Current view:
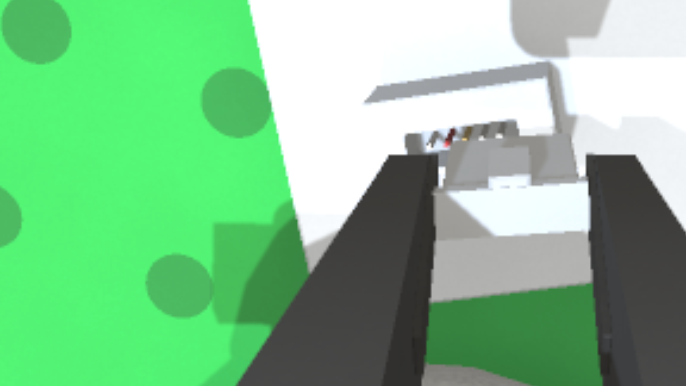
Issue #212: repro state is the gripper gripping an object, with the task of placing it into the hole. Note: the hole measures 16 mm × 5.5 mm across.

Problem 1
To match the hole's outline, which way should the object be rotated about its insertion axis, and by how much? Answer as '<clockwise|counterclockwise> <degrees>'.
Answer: counterclockwise 5
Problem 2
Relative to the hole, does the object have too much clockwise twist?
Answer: Yes.
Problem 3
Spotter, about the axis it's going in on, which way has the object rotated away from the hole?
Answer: Clockwise
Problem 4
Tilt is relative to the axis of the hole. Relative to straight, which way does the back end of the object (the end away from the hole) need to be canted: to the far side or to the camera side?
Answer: Far side
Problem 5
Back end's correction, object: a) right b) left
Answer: b
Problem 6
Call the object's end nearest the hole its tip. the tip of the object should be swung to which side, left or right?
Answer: right
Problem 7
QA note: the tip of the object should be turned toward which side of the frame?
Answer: Right
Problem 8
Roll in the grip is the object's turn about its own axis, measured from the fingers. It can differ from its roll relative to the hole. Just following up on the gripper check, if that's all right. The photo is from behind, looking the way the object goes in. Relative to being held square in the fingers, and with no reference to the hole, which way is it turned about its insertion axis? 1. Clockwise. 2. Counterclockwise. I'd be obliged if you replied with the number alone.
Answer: 2
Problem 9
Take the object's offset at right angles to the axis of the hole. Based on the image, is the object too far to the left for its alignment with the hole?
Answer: No
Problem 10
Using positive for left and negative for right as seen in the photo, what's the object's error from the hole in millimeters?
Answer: -6.6 mm
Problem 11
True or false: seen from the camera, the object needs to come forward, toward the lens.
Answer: False
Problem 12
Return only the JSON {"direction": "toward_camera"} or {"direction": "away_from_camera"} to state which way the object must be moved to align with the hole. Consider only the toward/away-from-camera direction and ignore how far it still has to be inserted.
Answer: {"direction": "away_from_camera"}
